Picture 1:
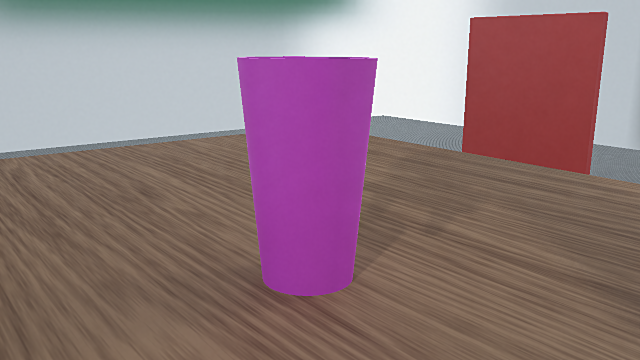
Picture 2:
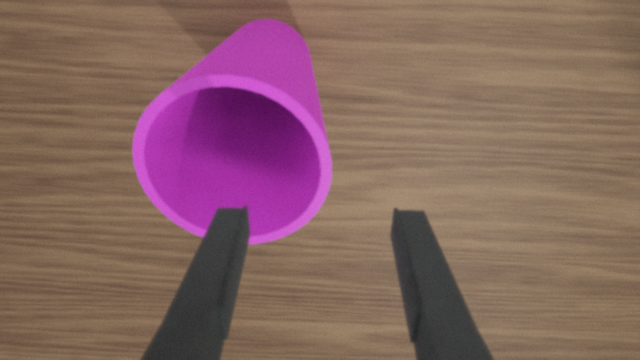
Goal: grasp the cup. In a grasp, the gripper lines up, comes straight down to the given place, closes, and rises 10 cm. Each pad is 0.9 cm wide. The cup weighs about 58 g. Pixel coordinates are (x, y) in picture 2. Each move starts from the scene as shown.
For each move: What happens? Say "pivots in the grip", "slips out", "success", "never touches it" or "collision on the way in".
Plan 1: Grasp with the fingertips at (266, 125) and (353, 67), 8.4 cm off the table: success
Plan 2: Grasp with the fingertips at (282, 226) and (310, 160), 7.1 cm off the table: collision on the way in
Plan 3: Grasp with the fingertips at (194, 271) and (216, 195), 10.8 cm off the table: never touches it
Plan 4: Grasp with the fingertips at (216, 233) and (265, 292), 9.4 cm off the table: collision on the way in
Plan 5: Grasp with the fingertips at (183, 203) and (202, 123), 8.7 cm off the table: success
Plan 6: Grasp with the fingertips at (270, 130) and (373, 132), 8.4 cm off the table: success
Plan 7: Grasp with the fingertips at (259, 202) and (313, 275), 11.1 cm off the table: never touches it
